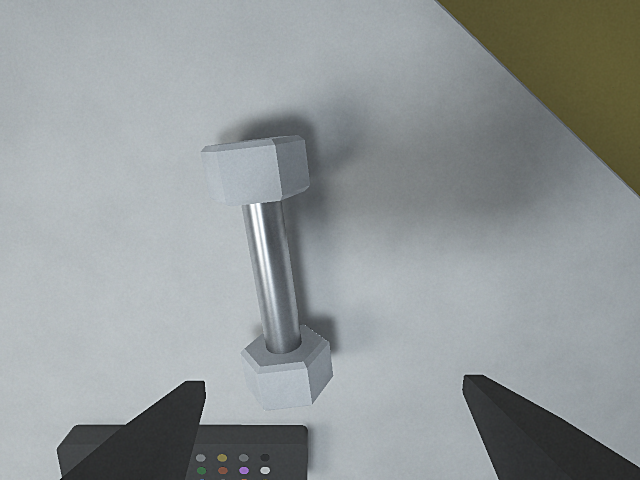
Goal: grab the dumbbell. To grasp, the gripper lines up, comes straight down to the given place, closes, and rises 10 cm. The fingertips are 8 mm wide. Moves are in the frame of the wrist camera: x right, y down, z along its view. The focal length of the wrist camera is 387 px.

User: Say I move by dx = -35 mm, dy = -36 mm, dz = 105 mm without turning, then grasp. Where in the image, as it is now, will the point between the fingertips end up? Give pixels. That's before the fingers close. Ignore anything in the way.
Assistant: (275, 270)

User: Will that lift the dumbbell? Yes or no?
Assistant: Yes

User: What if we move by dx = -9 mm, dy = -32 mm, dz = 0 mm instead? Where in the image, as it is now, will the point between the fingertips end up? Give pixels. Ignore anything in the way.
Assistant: (312, 301)

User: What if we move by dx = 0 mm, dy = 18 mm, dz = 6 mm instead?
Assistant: (335, 426)

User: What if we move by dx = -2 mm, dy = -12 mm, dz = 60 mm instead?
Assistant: (326, 320)
